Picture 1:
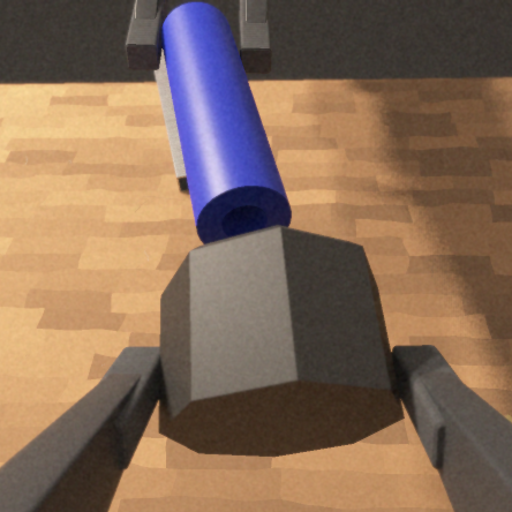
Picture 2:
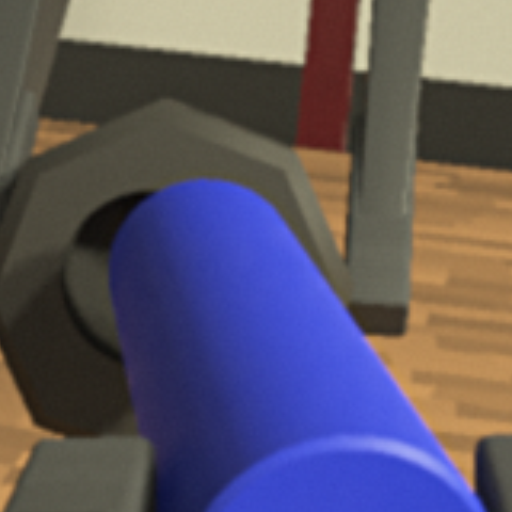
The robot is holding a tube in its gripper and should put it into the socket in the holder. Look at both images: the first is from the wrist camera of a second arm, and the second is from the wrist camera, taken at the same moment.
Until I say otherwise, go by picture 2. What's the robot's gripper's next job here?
Tilt the tube's back end 7.0° left and 8.5° toward the top of the picture, pivoting on its tip. Move the tube 7 mm left and 2 mm toward the bottom of the picture. Then guide it straight in.
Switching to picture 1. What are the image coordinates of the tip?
[244, 222]
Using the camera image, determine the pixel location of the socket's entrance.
[278, 278]
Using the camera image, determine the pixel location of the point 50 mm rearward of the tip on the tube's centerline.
[211, 96]
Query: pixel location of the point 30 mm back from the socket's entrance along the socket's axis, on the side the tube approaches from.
[267, 173]
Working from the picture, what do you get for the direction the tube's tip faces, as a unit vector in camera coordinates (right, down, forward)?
[0.21, 0.76, -0.62]
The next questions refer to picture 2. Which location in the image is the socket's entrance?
[151, 279]
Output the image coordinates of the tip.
[203, 272]
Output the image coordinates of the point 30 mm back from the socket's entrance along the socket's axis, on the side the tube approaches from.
[138, 313]
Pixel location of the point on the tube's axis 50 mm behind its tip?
[267, 420]
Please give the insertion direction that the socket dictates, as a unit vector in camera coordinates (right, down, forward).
[-0.05, -0.08, 1.00]
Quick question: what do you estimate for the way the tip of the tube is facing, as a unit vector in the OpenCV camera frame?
[-0.17, -0.23, 0.96]
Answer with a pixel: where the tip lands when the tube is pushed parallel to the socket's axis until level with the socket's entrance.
[204, 260]
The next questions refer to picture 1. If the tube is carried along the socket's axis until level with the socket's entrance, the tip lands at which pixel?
[248, 273]
